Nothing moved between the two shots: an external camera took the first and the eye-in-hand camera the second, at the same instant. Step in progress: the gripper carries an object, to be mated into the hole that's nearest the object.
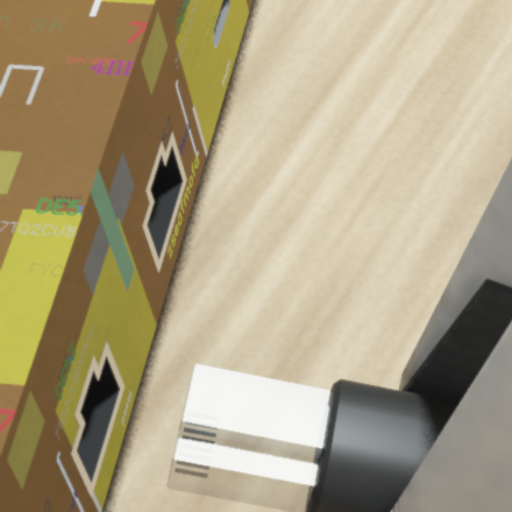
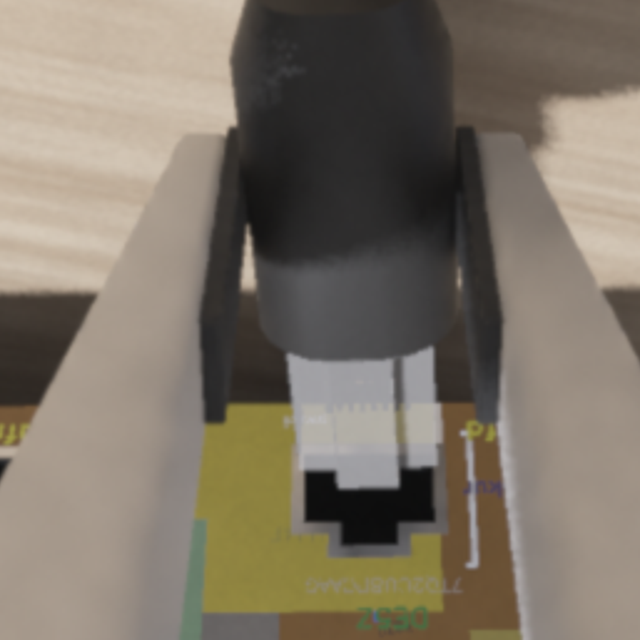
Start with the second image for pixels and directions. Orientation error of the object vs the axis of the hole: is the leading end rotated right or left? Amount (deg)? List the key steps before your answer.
Leading end at [368, 442]
30 mm back along its center line: [348, 157]
If it were straight, that would be at [366, 242]
The difference has a component of 17.1 px left
At about 13.57 px/mm, that's 17.1 / 13.57 = 1.3 mm
Its rear end leans asin(1.3 / 30) = 2° that way, so its leading end points right
Answer: right, 2 degrees
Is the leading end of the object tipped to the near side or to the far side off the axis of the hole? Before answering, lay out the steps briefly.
If it were straight, the object would be seen about 28° from end-on
It's seen about 45° from end-on
Its rear end leans 45 - 28 = 17° to the far side, so its leading end points to the near side
Answer: near side
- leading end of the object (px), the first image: [179, 425]
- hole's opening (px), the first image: [98, 419]
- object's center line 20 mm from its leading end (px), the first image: [365, 461]
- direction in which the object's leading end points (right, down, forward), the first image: [-0.96, -0.21, -0.17]
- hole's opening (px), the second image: [369, 488]
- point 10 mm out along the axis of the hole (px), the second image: [368, 435]
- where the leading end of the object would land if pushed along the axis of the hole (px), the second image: [369, 488]
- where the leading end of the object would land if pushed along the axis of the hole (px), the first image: [98, 418]
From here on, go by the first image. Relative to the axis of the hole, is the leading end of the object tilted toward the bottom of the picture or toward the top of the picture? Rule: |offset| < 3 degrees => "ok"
up
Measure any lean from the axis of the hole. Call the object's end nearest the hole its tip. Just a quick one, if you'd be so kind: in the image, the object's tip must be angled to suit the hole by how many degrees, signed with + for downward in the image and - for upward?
+6°
